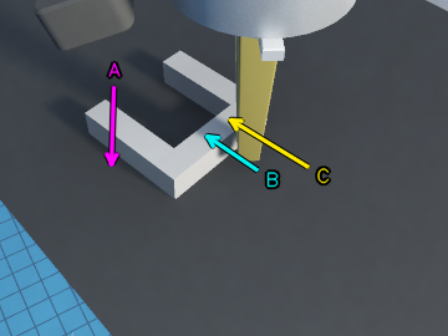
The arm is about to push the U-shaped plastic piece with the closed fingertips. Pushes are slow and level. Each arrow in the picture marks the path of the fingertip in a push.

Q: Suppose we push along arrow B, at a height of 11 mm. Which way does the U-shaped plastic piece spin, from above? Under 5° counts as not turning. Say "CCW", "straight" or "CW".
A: straight
